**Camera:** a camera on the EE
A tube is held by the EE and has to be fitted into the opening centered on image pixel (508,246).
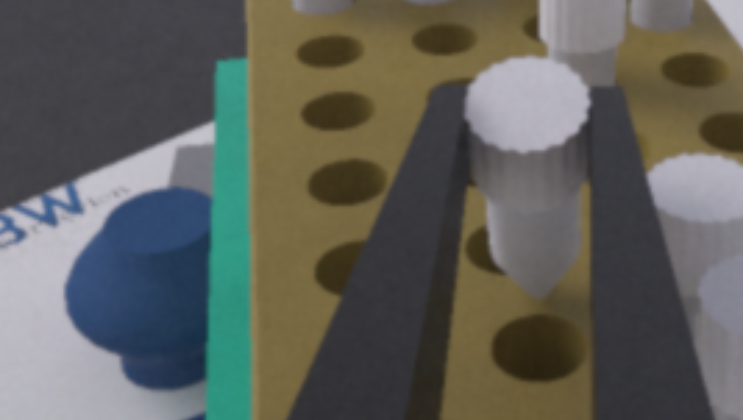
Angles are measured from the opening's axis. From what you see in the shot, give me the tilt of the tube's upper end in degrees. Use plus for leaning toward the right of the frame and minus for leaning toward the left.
-2°
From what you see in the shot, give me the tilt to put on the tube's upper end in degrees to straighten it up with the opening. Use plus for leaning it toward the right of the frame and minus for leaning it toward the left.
2°
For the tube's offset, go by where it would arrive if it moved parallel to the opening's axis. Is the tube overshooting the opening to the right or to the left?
right
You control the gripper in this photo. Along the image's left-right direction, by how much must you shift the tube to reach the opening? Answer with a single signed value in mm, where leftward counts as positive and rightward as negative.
+4.9 mm
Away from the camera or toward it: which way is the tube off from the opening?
toward
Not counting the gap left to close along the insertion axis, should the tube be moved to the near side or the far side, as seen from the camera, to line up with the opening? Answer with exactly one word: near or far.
far
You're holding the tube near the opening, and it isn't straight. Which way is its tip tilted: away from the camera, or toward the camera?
away
